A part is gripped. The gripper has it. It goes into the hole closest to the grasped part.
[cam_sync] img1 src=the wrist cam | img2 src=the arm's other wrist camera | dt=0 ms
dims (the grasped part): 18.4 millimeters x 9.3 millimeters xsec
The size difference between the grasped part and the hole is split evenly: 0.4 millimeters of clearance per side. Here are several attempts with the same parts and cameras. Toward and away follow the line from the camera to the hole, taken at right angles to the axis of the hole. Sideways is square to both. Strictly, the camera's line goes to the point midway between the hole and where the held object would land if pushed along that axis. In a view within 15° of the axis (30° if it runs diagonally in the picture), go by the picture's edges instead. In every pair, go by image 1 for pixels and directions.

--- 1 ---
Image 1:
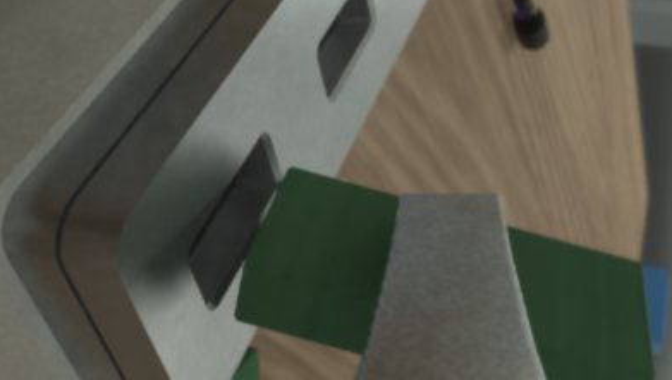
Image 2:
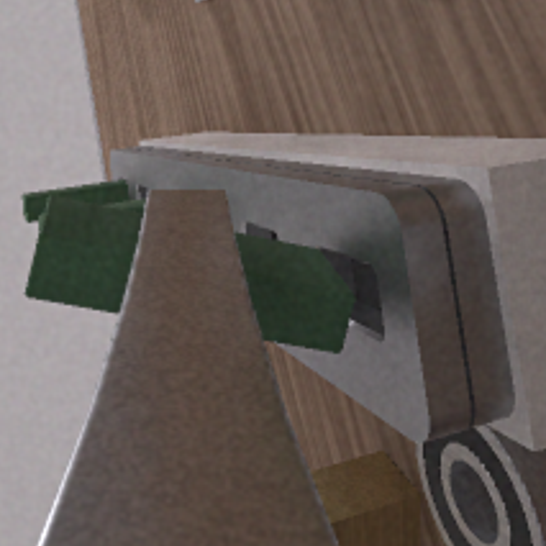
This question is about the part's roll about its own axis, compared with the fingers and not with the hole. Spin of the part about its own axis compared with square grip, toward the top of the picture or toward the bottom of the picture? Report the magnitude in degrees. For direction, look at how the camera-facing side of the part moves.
down, 10°

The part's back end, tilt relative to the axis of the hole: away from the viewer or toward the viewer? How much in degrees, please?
away, 19°

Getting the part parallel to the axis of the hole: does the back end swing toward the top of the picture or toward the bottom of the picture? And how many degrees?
up, 5°

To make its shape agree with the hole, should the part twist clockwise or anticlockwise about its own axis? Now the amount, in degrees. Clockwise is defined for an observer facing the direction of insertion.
anticlockwise, 13°

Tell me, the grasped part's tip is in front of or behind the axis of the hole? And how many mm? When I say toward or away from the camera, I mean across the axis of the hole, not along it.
in front, 1.3 mm
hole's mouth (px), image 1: (240, 218)
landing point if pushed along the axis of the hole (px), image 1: (231, 232)

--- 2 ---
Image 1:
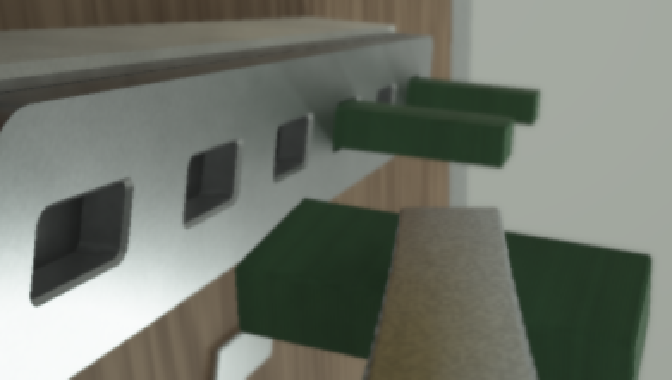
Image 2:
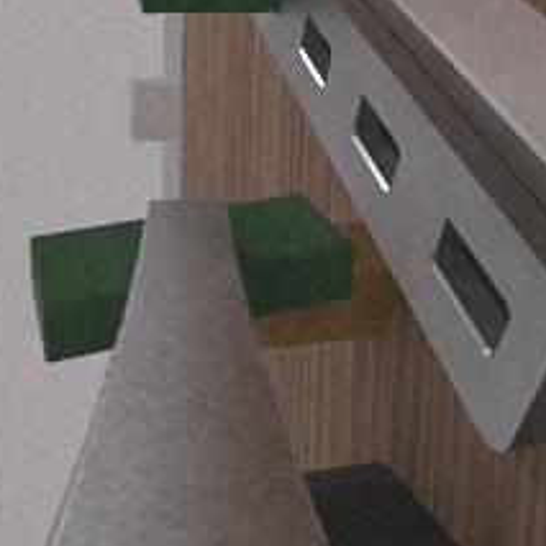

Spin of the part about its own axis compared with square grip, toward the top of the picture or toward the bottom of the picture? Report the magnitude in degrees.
0°

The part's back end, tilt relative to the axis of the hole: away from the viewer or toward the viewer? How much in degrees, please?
toward, 6°

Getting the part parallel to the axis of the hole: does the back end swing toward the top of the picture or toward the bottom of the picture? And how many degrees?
up, 2°

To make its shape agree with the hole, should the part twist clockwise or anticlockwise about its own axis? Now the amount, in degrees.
clockwise, 16°

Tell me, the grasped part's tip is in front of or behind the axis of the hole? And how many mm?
behind, 9.0 mm
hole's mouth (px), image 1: (86, 237)
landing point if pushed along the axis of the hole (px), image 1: (122, 237)

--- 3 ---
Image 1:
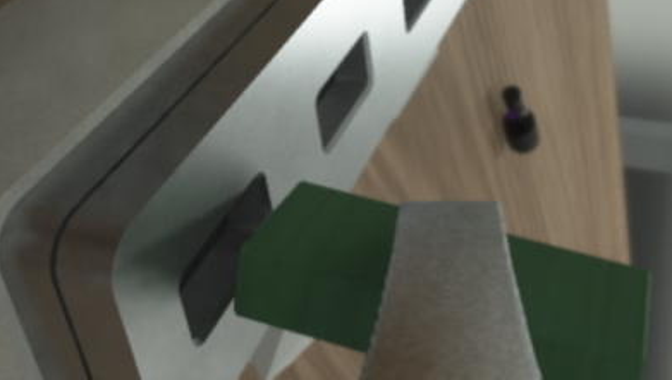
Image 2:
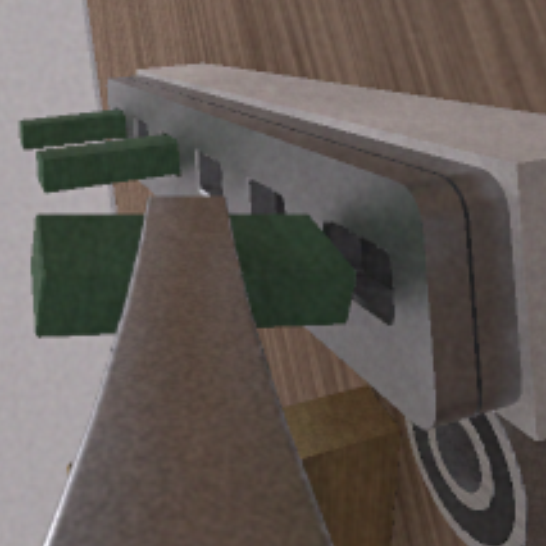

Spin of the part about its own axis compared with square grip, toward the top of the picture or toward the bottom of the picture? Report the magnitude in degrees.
0°

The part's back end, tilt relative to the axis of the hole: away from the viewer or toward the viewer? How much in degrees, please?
away, 8°

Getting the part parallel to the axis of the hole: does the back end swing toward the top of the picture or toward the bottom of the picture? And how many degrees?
up, 4°

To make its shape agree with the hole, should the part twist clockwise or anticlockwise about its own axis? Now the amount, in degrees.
anticlockwise, 14°

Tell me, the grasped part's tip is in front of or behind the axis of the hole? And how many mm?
behind, 2.1 mm
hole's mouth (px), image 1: (231, 254)
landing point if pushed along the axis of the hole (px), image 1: (243, 238)

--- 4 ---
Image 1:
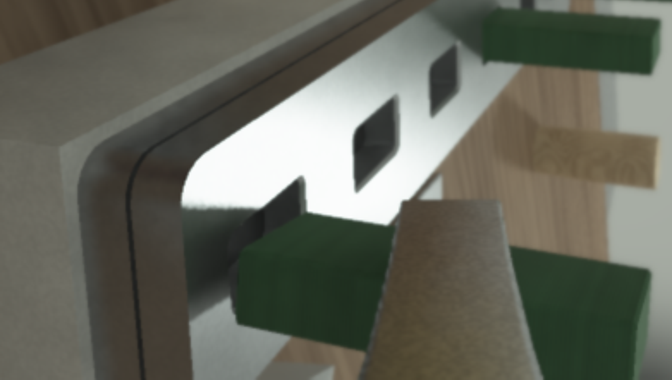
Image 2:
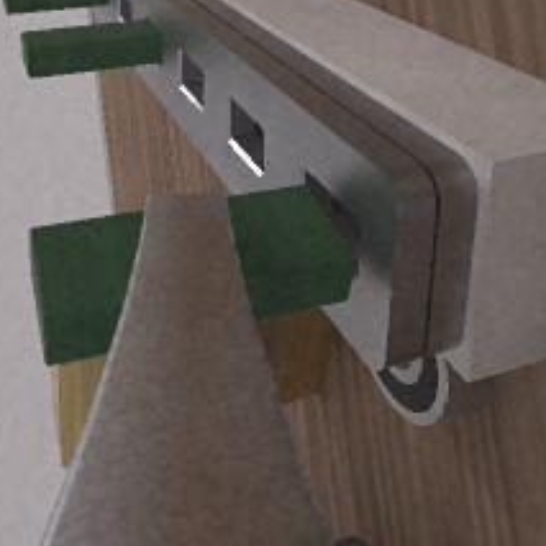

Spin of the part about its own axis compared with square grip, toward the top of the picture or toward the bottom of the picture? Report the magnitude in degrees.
up, 12°

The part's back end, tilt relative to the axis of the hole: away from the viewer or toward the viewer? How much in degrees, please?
away, 1°

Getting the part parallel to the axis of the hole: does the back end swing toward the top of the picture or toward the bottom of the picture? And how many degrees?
up, 1°

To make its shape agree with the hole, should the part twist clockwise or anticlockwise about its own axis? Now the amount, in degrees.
anticlockwise, 11°

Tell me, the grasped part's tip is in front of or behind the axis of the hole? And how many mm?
in front, 4.2 mm
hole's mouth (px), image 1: (271, 240)
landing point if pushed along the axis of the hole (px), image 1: (252, 260)
